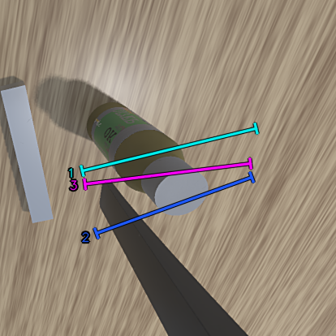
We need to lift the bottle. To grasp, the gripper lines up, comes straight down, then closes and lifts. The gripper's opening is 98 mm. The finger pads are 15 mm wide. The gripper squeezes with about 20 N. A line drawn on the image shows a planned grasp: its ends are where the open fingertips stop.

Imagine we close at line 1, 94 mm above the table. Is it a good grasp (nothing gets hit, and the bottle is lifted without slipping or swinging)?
No
